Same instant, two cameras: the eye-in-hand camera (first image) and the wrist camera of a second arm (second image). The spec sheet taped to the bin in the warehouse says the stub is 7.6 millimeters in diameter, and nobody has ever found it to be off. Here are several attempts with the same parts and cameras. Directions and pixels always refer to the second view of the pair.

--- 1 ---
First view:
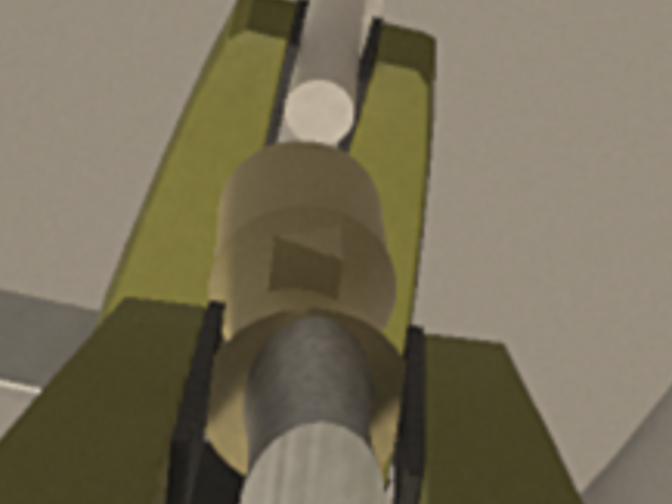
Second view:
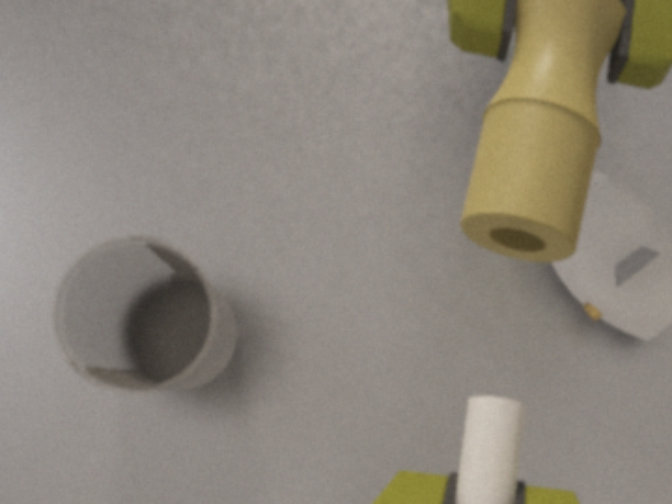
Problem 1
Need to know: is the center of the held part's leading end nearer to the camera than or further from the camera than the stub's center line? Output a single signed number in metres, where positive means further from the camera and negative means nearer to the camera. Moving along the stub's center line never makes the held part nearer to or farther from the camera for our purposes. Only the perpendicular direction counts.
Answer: -0.003
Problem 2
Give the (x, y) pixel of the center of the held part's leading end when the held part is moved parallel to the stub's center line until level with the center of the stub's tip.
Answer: [497, 399]

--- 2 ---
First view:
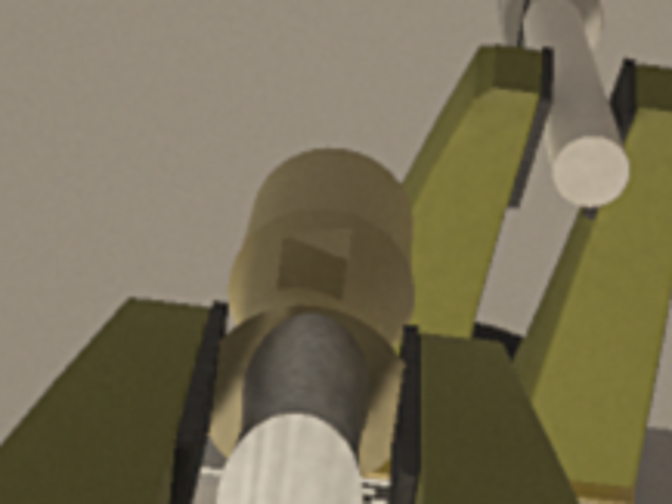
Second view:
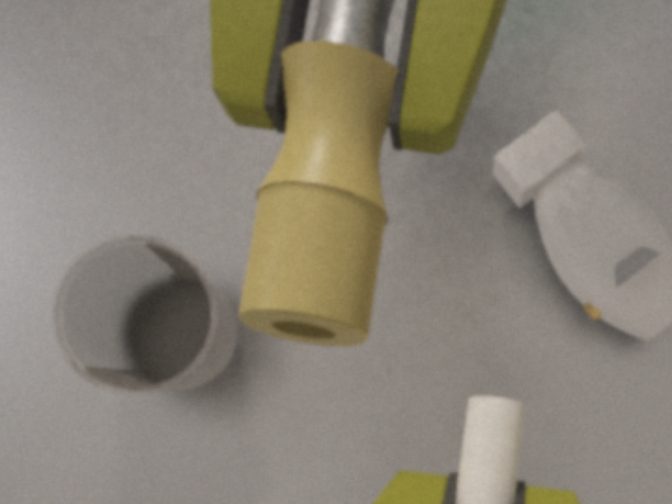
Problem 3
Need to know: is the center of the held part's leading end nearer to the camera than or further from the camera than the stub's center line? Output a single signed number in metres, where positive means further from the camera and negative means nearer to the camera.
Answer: -0.004
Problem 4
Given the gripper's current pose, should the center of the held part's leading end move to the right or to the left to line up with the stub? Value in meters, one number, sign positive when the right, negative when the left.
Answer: 0.026
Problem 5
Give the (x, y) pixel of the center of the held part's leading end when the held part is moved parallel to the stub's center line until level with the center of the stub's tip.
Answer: [297, 367]

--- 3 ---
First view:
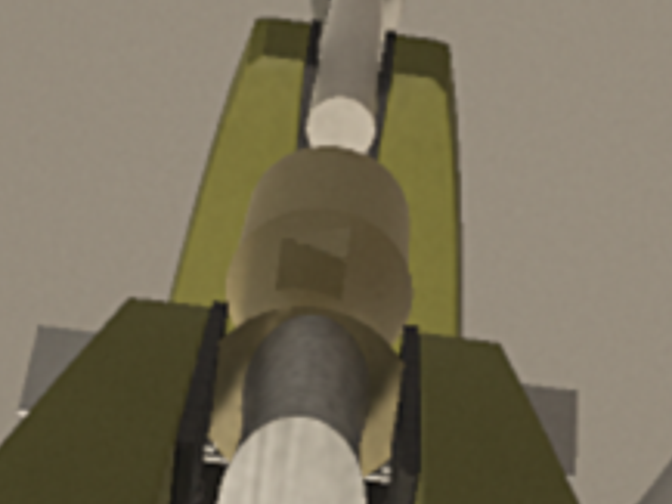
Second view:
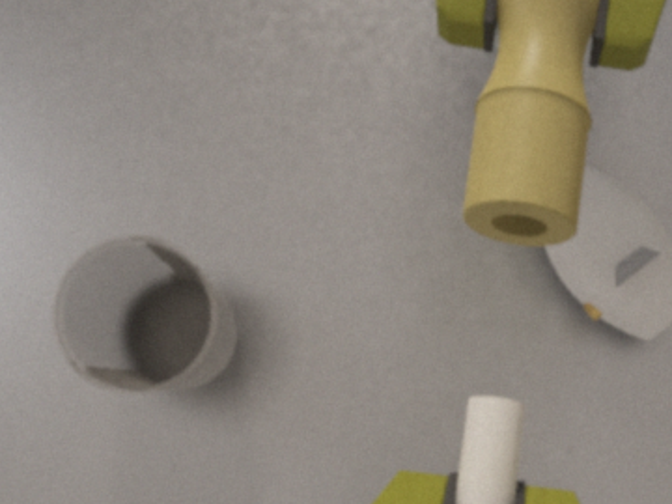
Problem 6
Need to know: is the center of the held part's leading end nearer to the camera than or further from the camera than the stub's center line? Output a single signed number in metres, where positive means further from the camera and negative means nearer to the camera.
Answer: 0.000
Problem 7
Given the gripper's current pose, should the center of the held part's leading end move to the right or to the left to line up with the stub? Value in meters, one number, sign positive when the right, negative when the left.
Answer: 0.000
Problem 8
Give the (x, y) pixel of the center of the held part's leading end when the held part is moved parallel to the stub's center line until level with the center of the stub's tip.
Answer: [497, 402]

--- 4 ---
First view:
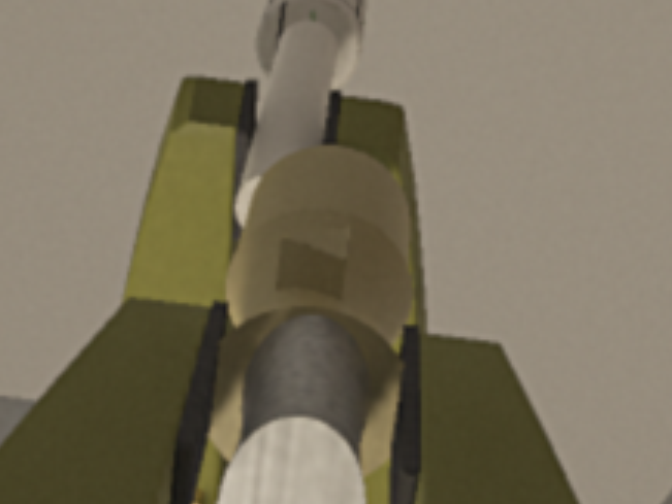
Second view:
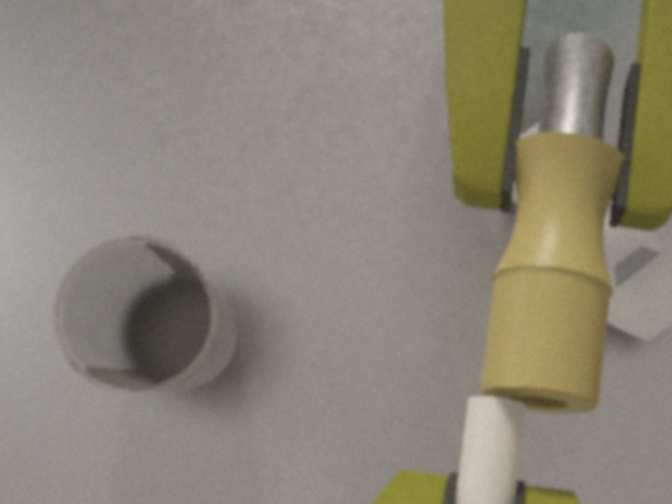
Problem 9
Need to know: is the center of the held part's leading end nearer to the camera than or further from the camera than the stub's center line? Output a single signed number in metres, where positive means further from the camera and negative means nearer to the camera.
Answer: 0.000
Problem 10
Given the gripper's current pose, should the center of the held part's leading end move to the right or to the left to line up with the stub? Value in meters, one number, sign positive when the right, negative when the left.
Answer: -0.006
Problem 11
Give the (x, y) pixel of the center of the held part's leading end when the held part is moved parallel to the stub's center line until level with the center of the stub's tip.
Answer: [538, 407]
